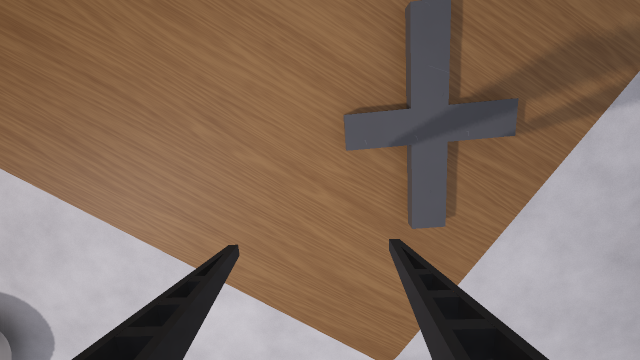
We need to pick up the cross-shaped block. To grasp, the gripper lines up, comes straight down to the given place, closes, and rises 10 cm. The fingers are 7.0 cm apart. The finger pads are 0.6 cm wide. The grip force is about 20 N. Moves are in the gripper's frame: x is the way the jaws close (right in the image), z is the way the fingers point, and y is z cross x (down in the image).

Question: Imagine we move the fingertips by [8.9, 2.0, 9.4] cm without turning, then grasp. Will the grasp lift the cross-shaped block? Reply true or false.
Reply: true

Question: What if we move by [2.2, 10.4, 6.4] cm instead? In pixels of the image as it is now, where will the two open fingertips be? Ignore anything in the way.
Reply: [309, 326] and [398, 324]

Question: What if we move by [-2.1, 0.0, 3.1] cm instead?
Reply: [221, 225] and [341, 220]

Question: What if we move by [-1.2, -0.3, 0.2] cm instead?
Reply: [214, 243] and [362, 237]

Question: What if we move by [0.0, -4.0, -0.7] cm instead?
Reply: [220, 170] and [393, 162]
